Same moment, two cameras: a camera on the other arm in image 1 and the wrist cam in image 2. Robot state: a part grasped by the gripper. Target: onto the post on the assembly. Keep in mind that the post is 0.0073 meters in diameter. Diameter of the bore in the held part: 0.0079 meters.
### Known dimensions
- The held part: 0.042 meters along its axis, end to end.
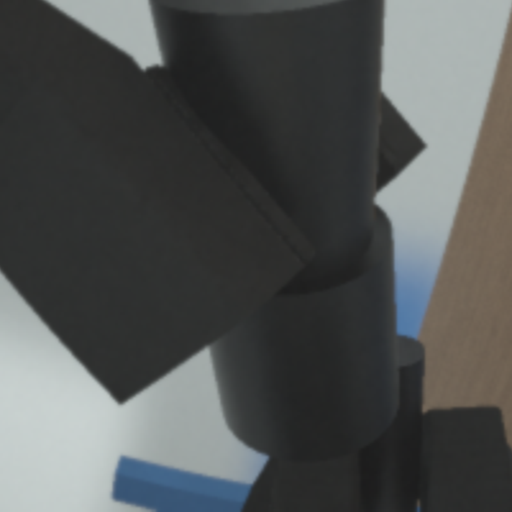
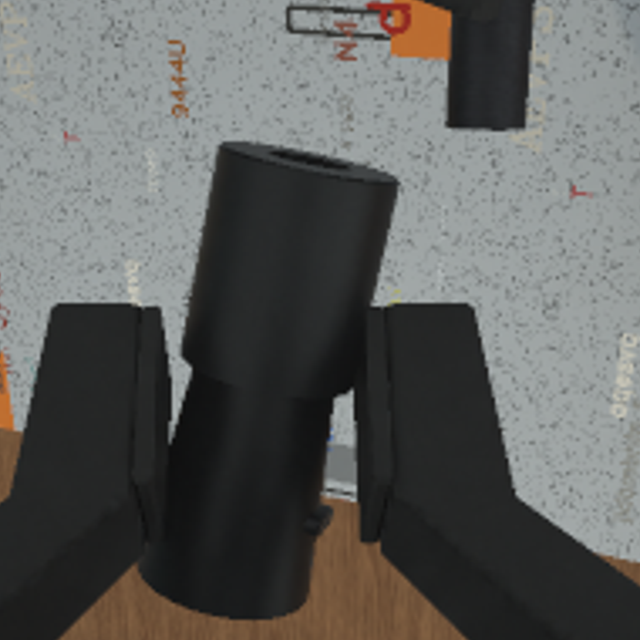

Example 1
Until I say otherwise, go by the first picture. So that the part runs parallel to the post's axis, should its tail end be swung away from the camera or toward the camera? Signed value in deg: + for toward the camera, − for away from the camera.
-10

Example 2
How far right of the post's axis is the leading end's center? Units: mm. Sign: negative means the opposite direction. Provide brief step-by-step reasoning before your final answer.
Leading end at (310, 399), post at (392, 350)
Gap along the axis ≈ 2.9 mm
Pushed straight on, it lands at (310, 422)
Its miss has a component of 81.2 px left
Scale that way ≈ 9.62 px/mm
Offset = 81.2 / 9.62 = 8.4 mm
Final answer: -8.4

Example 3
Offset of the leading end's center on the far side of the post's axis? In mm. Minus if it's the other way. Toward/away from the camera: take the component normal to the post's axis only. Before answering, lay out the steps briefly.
The first picture: leading end at (310, 399), post at (392, 350)
The second picture: leading end at (310, 160), post at (485, 127)
Let g be the gap along the axis, d the offset away from the first picture's camera, and s the offset to the right in the first picture
s ≈ -8.4 mm
In the first picture it looks -5.3 mm out along the axis: 0.85 g + 0.53 d + 0.03 s = -5.3
In the second picture it looks -15.4 mm across the axis (right is positive): 0.99 d + 0.17 s = -15.4
Solving: g = 2.9 mm, d = -14.1 mm
Final answer: -14.1

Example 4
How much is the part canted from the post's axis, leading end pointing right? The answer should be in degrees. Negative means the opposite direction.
3
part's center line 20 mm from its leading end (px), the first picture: (290, 234)
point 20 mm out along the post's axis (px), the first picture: (395, 190)
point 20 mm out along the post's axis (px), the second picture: (472, 337)
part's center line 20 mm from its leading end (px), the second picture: (266, 368)
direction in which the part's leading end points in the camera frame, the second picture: [0.20, -0.94, -0.28]
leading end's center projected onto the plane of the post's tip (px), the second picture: (310, 127)

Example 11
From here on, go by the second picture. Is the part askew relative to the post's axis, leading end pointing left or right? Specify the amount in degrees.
right, 11°

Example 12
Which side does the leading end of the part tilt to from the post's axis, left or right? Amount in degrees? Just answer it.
right, 11°

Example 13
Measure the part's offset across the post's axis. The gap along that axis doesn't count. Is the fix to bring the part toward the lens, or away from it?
Away from the lens, 4.8 mm.

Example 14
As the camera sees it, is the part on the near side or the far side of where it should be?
the near side

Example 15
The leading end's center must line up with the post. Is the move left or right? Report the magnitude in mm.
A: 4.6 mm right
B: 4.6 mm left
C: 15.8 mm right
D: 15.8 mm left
C

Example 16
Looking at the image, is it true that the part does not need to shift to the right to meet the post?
No
